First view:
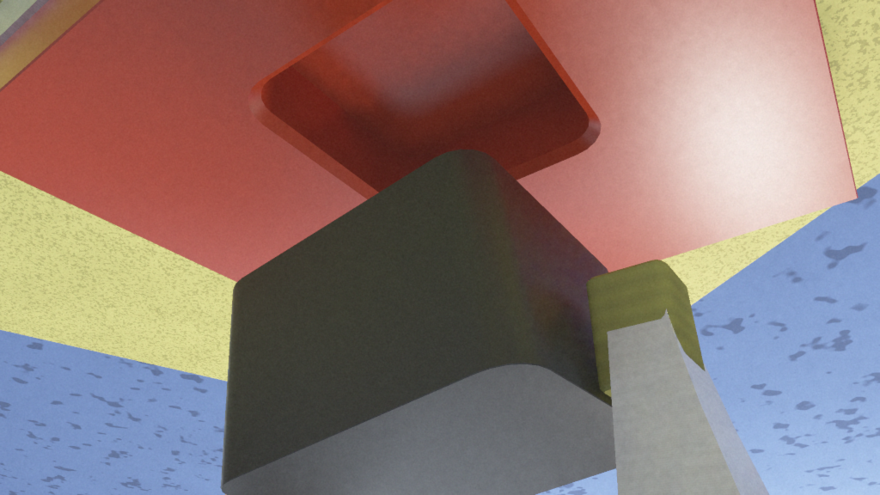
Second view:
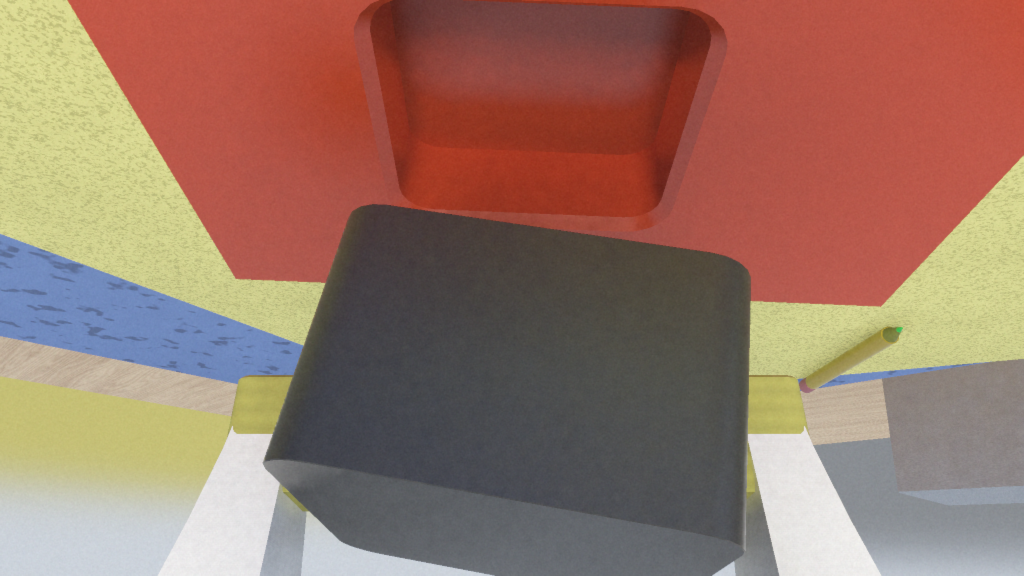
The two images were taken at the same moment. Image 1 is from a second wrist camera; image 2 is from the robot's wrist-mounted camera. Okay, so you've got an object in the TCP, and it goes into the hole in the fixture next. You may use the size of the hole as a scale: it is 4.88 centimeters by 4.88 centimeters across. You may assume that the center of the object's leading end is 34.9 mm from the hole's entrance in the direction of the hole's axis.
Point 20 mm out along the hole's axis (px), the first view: [434, 206]

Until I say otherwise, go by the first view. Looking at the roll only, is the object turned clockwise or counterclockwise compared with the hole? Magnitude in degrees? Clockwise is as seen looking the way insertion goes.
Counterclockwise, 1°
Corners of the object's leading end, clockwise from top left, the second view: [339, 197], [763, 259], [678, 412], [396, 365]
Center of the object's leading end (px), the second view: [539, 324]

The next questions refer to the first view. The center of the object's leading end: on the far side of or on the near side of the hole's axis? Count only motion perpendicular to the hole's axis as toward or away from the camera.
Far side
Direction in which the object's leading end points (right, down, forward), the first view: [-0.14, -0.80, 0.59]
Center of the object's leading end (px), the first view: [431, 285]
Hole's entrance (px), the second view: [534, 135]
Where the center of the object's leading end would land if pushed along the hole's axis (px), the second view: [544, 133]

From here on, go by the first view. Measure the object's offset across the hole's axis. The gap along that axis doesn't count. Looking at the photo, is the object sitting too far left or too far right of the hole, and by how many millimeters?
Too far left, 1 mm

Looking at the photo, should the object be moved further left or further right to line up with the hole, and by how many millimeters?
Further right, 1 mm
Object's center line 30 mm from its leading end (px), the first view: [460, 467]

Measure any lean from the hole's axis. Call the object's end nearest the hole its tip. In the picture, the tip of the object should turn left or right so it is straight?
right

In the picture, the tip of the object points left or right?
left
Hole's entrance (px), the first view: [431, 120]
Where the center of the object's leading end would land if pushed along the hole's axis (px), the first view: [427, 126]

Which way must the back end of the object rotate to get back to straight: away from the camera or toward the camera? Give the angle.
Away from the camera, 5°

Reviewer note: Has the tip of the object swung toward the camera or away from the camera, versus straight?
The tip has swung 5° away from the camera.
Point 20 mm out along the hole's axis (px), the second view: [530, 237]
